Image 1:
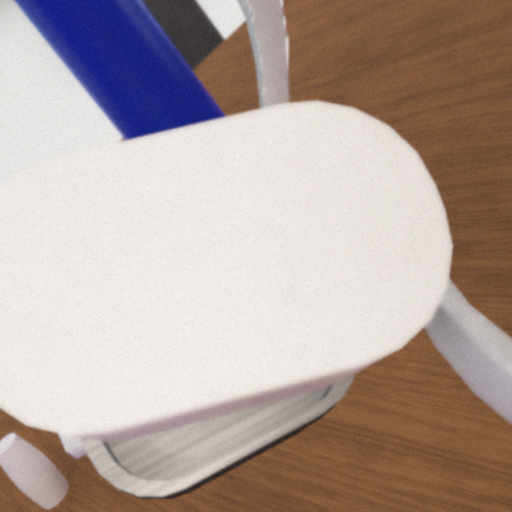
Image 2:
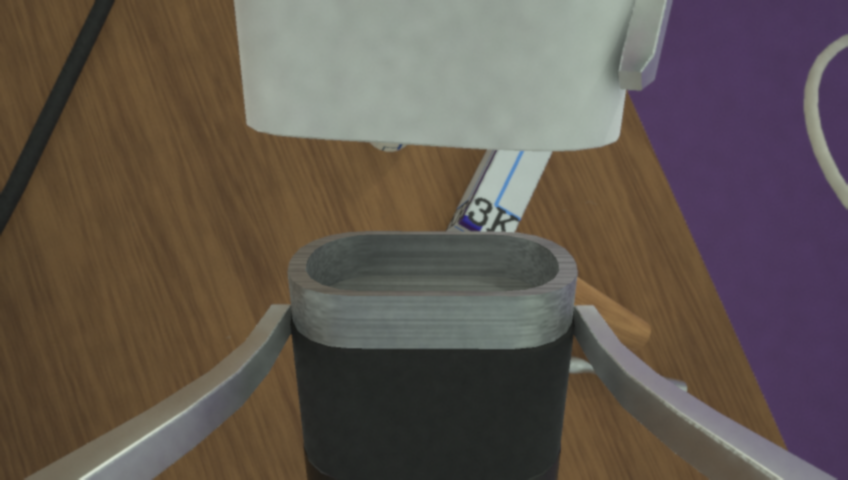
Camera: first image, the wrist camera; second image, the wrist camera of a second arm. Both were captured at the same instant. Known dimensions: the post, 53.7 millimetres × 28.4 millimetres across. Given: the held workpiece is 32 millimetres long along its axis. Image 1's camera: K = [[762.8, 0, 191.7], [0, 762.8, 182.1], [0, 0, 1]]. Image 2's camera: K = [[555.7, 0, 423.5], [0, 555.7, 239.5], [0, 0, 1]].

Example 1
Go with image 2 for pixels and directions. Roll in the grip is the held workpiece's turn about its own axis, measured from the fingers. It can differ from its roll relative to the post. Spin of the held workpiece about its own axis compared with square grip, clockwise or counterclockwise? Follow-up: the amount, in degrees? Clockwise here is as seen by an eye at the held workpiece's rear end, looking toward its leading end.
13.8 deg counterclockwise
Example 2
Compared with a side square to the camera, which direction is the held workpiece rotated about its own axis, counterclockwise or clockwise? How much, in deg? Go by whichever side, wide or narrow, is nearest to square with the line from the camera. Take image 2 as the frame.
12.9 deg clockwise
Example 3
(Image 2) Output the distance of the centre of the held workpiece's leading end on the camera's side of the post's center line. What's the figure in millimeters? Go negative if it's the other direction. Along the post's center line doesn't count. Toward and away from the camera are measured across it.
7.3
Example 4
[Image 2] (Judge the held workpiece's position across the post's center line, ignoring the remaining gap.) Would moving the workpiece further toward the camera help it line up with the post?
No
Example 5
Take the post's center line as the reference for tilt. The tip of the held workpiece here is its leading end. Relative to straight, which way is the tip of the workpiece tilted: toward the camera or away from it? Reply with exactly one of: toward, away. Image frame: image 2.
toward
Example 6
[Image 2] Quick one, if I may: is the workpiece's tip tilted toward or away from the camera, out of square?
Toward
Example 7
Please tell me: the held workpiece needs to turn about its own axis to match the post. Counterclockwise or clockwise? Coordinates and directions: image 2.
counterclockwise
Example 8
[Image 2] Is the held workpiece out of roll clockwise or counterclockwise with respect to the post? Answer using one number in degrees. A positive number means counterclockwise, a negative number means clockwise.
-12.7
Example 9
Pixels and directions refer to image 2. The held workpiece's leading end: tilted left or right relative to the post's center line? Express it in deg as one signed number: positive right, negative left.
-1.0
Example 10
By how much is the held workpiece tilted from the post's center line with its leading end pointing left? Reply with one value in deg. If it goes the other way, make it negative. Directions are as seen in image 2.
1.0
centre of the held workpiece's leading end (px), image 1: (202, 307)
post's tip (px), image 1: (218, 376)
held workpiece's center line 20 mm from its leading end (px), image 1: (202, 278)
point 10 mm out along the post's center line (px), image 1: (219, 368)
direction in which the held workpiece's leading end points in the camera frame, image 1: [0.01, 0.34, 0.94]
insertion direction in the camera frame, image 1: [0.01, 0.37, 0.93]
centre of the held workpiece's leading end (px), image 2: (428, 124)
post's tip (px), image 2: (432, 259)
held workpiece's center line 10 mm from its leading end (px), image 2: (429, 58)
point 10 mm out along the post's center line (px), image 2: (432, 209)
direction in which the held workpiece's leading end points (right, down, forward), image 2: [-0.01, 0.93, 0.36]
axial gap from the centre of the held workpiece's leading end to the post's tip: 27.0 mm
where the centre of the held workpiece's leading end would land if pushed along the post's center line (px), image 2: (428, 277)
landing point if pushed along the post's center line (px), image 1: (202, 339)
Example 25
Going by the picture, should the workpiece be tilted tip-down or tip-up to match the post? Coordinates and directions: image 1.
tip-down
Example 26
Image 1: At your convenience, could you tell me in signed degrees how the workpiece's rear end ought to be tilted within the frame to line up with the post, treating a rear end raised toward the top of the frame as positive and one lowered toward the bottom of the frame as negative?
+2.1°
